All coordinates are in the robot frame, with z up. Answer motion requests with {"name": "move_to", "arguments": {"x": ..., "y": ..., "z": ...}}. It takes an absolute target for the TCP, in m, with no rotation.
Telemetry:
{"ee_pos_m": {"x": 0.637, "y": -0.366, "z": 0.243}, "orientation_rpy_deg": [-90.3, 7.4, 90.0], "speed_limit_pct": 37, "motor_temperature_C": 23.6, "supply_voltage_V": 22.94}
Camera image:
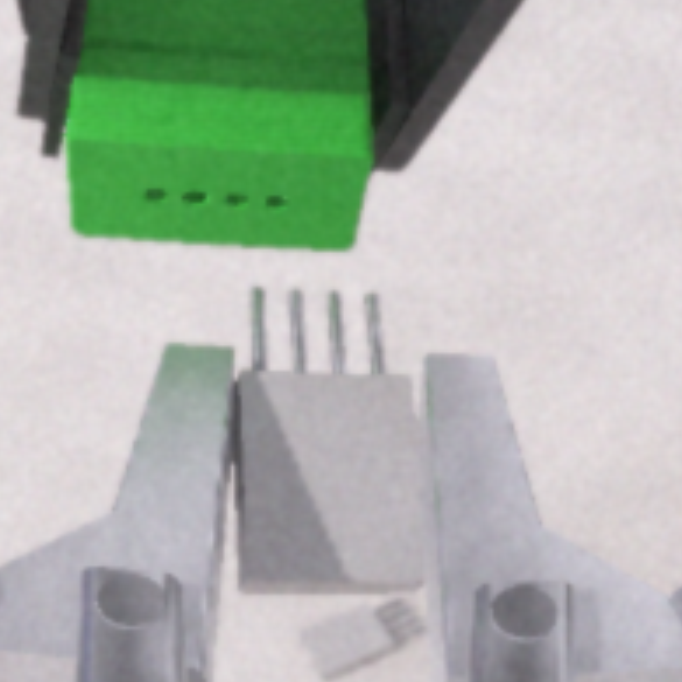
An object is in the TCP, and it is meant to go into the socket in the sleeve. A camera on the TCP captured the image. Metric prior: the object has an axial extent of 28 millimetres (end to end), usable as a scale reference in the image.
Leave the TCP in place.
{"name": "move_to", "arguments": {"x": 0.637, "y": -0.366, "z": 0.243}}
